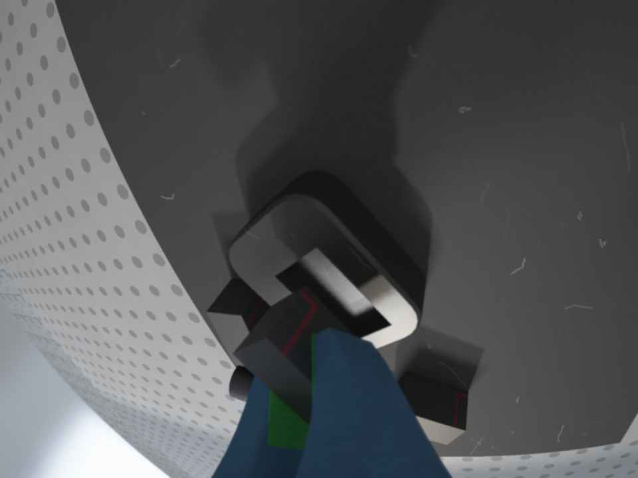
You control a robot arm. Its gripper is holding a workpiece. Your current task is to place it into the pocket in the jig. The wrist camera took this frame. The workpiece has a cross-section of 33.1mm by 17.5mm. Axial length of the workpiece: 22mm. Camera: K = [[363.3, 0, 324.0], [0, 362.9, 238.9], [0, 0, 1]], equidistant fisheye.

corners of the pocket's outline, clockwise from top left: (274, 276), (316, 247), (392, 325), (346, 344)
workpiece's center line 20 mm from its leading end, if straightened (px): (302, 386)
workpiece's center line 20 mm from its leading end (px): (295, 382)
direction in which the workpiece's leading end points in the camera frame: [0.39, -0.48, 0.79]
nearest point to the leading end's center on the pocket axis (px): (320, 331)
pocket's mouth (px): (333, 301)
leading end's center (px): (324, 334)
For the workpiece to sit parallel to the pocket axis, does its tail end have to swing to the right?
yes
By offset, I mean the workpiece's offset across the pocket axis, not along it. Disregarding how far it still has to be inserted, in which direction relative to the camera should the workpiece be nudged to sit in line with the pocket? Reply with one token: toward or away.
toward
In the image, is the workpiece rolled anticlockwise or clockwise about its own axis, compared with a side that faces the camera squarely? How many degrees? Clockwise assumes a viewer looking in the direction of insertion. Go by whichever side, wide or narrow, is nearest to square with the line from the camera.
clockwise, 25 degrees
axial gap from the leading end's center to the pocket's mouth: 14 mm
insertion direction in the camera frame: [0.29, -0.54, 0.79]
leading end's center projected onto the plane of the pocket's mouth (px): (336, 304)
